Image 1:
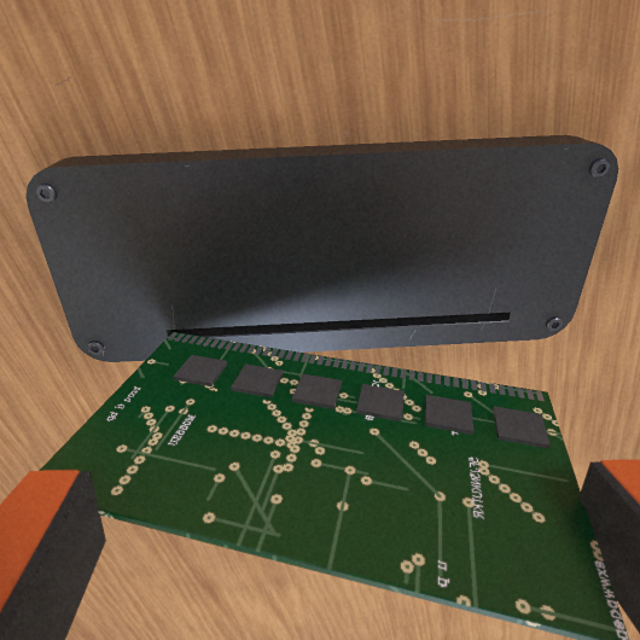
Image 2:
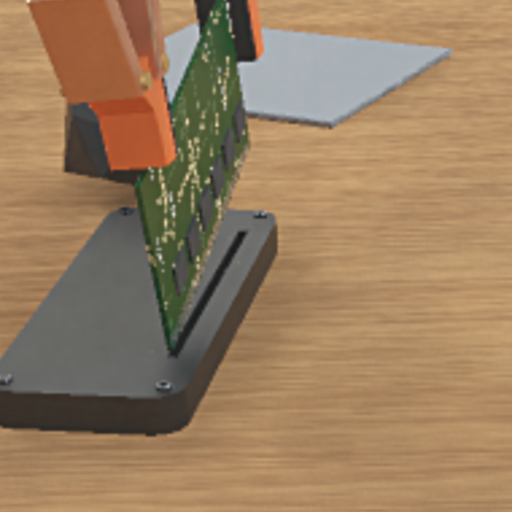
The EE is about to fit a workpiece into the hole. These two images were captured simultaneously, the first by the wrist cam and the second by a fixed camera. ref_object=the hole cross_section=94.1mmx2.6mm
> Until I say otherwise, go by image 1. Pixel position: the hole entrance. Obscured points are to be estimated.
[340, 325]
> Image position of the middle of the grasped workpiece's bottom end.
[344, 361]
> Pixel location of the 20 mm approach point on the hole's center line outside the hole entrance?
[349, 370]
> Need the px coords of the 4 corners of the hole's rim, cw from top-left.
[171, 330], [506, 313], [504, 321], [173, 338]
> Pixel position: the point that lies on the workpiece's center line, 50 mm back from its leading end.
[289, 540]
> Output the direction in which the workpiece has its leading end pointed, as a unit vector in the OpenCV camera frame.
[0.25, -0.47, 0.85]
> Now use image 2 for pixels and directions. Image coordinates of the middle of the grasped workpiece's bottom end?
[211, 242]
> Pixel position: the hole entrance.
[210, 289]
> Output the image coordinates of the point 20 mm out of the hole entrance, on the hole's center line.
[206, 223]
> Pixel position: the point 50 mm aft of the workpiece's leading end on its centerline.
[184, 93]
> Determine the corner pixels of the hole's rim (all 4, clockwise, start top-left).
[238, 232], [247, 232], [177, 355], [167, 354]
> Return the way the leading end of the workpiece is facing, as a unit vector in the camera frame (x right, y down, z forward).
[0.14, 0.80, 0.58]
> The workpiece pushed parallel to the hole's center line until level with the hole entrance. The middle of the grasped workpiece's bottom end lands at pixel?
[214, 290]
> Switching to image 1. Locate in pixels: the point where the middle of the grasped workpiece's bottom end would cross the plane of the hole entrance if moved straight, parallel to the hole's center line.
[337, 330]
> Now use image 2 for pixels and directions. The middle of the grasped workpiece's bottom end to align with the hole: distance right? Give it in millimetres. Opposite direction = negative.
-1
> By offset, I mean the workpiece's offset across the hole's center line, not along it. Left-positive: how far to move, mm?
1 mm
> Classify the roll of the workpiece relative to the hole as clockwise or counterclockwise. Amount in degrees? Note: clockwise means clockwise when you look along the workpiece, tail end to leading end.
Clockwise, 2.8 deg
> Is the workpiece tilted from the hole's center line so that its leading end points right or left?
Right
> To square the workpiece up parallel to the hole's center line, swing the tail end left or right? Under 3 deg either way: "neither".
Right
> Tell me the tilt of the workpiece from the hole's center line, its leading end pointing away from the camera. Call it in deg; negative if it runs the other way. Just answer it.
15.9
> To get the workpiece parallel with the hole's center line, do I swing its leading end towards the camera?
Yes
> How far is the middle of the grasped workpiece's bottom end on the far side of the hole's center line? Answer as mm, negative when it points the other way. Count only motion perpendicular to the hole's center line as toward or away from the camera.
-1
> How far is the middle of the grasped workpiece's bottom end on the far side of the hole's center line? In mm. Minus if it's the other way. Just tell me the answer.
-1
